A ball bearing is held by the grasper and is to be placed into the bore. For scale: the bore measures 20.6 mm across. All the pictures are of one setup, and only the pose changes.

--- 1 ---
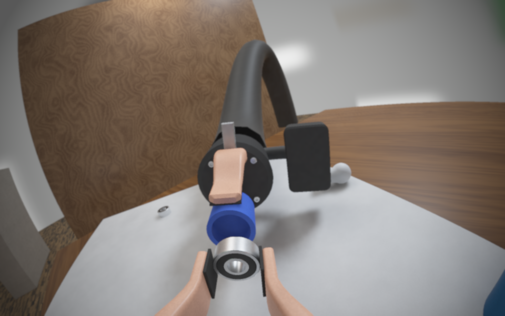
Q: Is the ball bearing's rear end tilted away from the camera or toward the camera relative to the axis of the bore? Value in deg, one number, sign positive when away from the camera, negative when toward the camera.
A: +3.2

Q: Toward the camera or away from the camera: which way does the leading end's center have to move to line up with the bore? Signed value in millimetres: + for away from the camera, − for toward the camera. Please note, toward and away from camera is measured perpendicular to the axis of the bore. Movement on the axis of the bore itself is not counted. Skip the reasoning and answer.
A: +1.0

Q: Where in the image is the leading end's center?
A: x=237, y=253

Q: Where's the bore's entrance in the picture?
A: x=230, y=231

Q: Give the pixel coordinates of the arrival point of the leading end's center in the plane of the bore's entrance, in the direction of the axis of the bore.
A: x=238, y=230

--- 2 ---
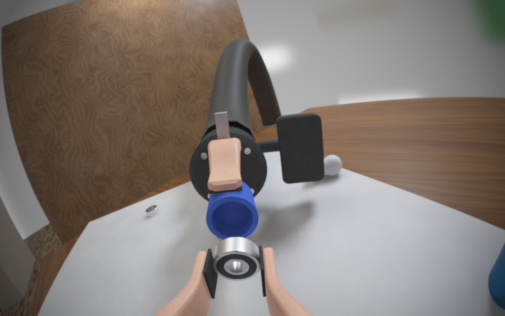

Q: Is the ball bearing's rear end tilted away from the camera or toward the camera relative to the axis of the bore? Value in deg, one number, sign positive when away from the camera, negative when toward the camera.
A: +5.2

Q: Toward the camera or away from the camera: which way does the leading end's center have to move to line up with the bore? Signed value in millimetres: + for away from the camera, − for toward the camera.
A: -7.9

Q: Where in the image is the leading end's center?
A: x=237, y=253

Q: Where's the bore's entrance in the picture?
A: x=232, y=220

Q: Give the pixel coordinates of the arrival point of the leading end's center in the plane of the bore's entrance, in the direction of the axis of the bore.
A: x=235, y=233

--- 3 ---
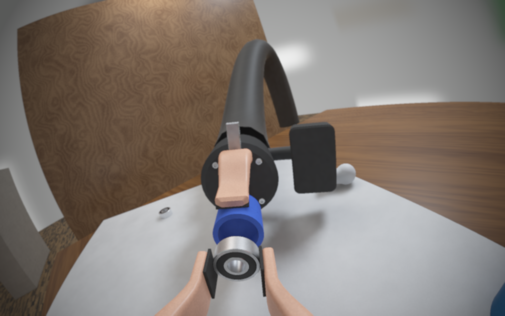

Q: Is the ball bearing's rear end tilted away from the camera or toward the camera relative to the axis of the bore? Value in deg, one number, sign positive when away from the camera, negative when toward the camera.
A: 0.0

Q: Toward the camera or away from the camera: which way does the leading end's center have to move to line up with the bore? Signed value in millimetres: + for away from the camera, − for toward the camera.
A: 0.0

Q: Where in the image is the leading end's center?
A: x=237, y=253

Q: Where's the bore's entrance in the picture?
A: x=238, y=235

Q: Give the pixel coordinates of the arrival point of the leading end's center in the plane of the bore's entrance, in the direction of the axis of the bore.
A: x=238, y=235

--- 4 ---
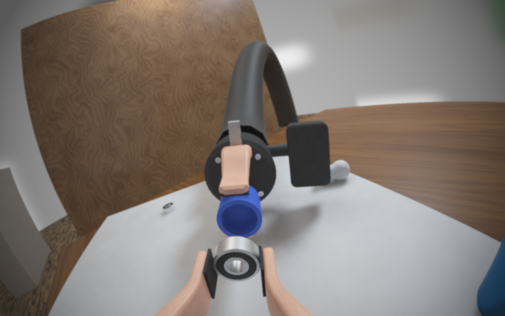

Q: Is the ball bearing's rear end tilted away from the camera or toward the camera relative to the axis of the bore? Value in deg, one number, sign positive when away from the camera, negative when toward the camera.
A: 0.0

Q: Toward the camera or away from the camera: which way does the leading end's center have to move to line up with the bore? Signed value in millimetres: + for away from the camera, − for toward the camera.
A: 0.0

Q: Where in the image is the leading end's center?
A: x=237, y=253

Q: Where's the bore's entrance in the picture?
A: x=239, y=220

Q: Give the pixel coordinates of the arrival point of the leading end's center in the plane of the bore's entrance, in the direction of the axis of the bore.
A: x=239, y=220

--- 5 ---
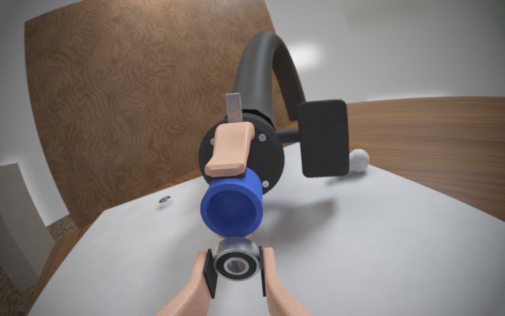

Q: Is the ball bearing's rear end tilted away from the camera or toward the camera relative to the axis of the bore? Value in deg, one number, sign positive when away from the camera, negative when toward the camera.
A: -0.8

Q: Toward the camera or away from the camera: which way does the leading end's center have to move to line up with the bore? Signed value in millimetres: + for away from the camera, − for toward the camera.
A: -19.4

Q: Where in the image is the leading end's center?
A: x=237, y=253

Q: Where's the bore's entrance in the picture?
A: x=230, y=212

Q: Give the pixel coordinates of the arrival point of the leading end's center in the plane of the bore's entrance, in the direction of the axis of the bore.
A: x=237, y=250

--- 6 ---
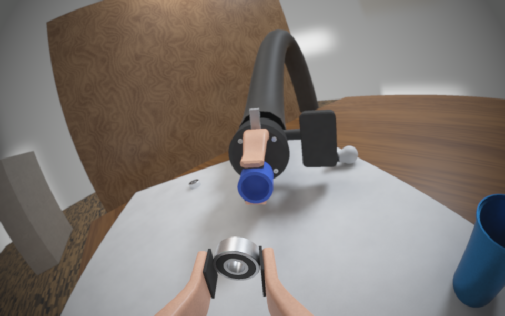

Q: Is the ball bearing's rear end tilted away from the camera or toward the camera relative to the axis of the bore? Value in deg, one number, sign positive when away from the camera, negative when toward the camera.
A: 0.0

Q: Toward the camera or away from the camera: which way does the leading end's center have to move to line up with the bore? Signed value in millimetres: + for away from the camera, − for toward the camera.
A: +1.3

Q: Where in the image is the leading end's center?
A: x=238, y=253

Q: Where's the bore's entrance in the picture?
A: x=255, y=188

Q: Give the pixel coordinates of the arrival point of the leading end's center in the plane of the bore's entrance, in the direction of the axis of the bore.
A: x=252, y=186

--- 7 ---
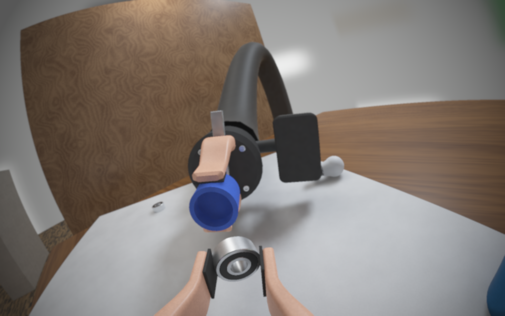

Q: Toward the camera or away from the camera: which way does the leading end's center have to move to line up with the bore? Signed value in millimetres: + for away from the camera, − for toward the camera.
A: -8.0

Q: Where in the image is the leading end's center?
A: x=233, y=253

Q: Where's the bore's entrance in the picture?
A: x=213, y=210

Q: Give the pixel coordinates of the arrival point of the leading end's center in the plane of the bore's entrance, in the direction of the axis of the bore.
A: x=236, y=228

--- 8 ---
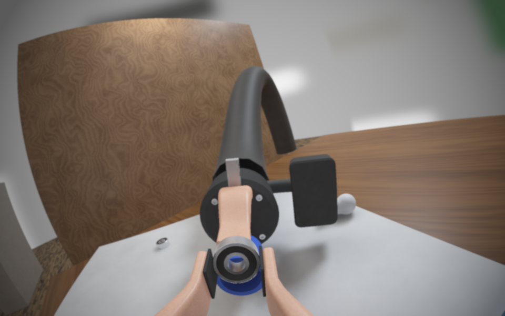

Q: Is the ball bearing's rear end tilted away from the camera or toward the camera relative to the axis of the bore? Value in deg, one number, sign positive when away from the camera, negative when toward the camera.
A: -9.8

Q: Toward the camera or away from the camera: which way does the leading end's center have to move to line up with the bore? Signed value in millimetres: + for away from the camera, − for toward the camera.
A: +15.2

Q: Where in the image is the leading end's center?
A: x=236, y=255

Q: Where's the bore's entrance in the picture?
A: x=240, y=278

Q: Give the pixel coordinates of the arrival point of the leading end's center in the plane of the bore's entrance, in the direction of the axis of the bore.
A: x=236, y=253
